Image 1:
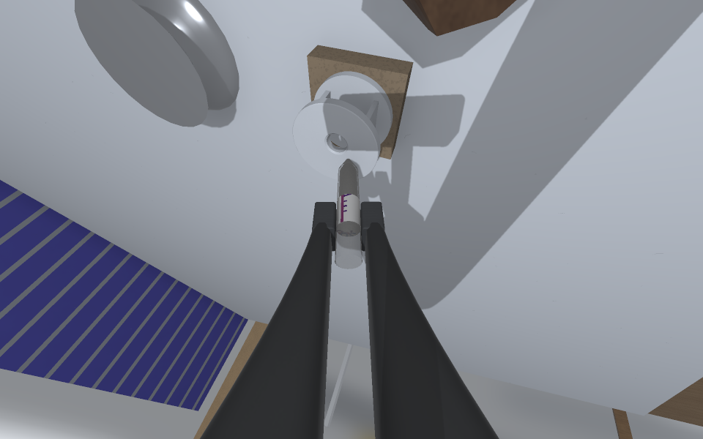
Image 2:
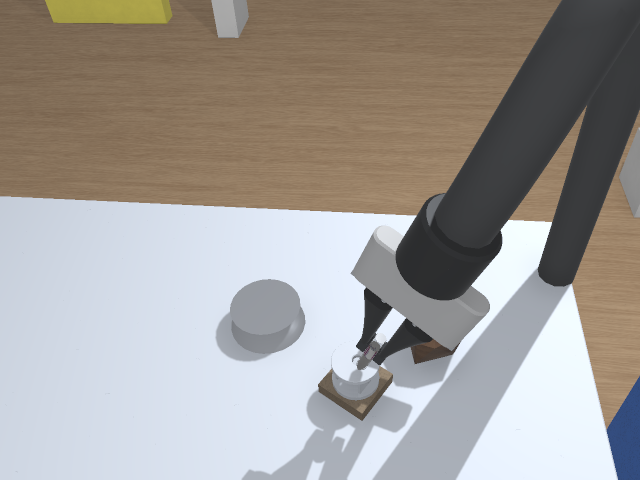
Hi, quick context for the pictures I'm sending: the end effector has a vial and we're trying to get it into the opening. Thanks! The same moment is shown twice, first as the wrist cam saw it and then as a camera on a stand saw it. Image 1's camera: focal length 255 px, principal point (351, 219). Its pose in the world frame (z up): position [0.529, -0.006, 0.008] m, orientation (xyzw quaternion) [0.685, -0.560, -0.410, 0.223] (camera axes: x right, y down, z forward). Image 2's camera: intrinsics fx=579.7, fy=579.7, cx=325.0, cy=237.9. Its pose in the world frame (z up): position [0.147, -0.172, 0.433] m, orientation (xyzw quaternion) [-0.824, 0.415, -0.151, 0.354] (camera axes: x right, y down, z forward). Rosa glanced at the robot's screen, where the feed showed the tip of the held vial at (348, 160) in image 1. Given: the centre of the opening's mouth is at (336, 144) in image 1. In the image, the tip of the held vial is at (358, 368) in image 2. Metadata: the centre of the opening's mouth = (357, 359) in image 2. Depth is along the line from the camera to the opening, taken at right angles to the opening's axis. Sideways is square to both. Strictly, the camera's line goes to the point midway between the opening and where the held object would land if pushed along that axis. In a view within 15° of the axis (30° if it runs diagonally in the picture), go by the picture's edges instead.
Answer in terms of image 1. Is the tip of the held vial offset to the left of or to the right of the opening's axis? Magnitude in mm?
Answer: right, 10.6 mm
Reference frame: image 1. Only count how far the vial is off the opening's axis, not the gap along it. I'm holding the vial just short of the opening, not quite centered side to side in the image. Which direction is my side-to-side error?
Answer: Rightward.
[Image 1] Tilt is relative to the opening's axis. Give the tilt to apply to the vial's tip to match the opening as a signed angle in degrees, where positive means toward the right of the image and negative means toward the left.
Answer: +15.1°
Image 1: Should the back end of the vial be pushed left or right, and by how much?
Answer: Left, 15.1°
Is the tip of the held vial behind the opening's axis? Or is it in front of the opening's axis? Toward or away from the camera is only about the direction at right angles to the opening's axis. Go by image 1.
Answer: behind
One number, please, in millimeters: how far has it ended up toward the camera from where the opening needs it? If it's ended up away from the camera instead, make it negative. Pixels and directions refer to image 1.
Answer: -5.8 mm
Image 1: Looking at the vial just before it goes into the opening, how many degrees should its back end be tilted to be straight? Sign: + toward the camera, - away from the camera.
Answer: -12.3°
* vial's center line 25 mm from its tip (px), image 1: (348, 188)
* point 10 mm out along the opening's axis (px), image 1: (330, 155)
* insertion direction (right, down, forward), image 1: [0.31, -0.76, 0.56]
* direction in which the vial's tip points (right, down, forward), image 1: [-0.01, -0.75, 0.66]
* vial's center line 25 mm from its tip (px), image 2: (366, 358)
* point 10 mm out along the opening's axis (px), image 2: (357, 354)
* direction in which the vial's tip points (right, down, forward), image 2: [-0.27, 0.60, 0.76]
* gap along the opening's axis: 0.6 mm
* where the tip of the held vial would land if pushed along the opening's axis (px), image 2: (358, 369)
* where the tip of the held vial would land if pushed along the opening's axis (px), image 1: (348, 159)
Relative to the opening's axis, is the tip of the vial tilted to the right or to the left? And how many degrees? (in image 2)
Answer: left, 18.2°
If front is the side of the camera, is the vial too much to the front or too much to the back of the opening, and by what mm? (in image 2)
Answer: Too much to the front, 12.1 mm.
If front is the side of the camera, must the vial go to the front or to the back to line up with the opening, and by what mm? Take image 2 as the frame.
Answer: To the back, 12.1 mm.
